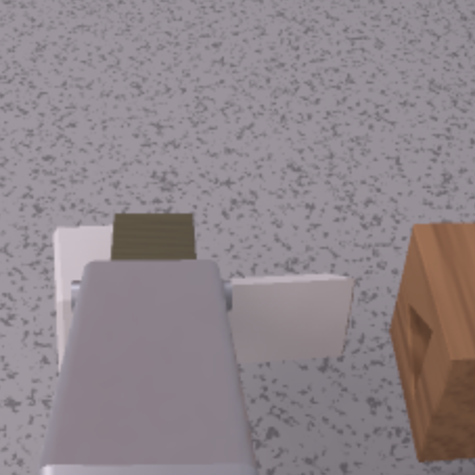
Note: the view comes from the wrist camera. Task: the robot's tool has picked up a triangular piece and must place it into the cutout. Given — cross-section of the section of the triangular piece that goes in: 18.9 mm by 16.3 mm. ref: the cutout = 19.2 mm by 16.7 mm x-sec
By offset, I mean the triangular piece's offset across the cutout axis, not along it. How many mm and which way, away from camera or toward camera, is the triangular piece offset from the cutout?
7.6 mm away from the camera.

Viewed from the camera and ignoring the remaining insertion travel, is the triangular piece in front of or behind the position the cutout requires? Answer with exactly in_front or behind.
behind

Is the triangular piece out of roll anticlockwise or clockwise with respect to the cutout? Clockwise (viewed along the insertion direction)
Anticlockwise

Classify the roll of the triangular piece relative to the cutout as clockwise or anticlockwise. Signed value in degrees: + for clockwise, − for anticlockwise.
-12

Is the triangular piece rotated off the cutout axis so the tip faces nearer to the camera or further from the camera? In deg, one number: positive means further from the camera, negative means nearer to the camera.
7

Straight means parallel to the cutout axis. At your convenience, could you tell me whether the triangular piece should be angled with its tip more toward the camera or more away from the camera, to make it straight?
Toward

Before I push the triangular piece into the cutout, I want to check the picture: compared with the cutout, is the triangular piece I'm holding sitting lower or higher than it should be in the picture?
higher
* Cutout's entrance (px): (416, 343)
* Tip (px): (342, 302)
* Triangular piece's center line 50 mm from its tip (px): (94, 315)
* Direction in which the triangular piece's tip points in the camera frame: [0.99, -0.03, 0.12]

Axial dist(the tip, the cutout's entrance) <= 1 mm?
No
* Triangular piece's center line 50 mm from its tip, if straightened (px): (94, 306)
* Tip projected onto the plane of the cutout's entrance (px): (405, 300)
